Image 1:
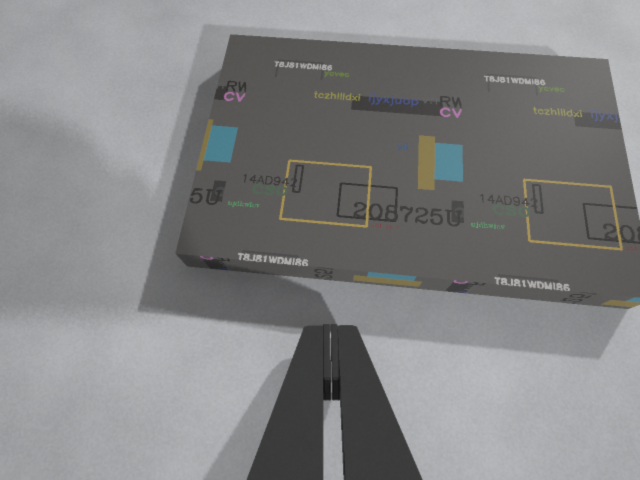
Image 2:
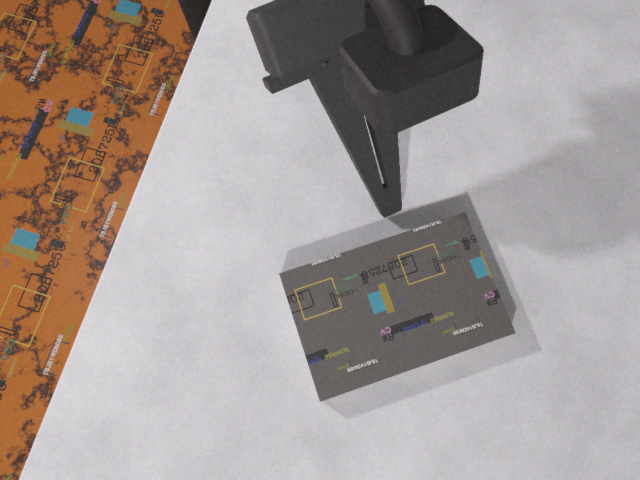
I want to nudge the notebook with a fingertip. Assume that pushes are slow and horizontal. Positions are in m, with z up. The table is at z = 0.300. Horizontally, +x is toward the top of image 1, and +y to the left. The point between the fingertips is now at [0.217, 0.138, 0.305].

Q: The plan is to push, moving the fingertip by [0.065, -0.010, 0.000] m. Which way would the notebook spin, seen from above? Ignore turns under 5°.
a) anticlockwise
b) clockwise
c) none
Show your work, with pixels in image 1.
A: The push goes from [330, 333] to [359, 132].
In image 1, it goes mostly up.
The center of mass is at [408, 157].
The push's line passes left of the center of mass.
Pushing up, left of the center of mass, turns it clockwise.
Answer: b
